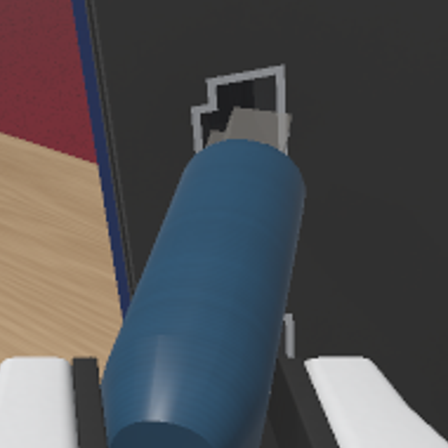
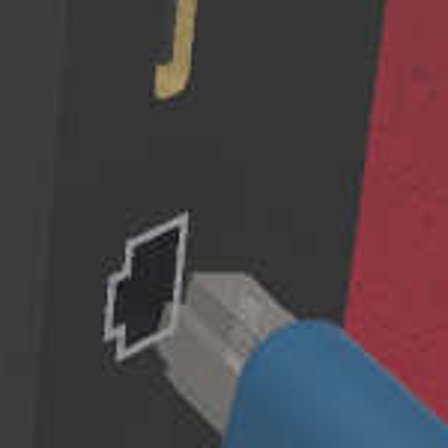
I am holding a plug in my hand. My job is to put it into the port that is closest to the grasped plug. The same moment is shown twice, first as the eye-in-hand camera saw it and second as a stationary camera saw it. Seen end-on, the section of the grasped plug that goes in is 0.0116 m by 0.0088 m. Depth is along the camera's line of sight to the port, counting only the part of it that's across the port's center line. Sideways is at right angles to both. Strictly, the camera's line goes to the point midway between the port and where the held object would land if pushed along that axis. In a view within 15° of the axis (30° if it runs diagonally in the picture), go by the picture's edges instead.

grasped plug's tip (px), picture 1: (255, 154)
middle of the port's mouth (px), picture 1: (248, 126)
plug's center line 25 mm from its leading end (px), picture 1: (224, 264)
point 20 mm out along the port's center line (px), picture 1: (285, 201)
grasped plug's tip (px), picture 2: (204, 323)
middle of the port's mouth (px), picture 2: (151, 287)
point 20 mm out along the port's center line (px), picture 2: (302, 375)
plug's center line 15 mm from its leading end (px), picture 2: (283, 402)
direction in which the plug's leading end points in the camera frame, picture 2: [-0.40, -0.30, 0.87]
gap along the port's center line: 7.9 mm
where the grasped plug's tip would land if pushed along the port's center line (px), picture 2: (147, 290)
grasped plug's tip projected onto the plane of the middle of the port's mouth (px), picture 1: (242, 127)

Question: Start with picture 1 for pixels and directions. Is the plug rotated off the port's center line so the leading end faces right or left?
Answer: right

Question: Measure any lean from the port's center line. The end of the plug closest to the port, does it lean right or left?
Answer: It leans right.

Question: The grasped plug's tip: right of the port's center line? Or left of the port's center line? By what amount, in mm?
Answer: 0.7 mm left

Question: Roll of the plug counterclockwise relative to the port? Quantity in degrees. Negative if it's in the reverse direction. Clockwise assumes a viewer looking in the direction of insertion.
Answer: -11

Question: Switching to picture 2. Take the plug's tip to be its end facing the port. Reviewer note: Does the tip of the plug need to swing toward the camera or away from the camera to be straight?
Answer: The tip needs to swing 16° toward the camera.

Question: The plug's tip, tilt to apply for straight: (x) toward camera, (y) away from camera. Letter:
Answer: x
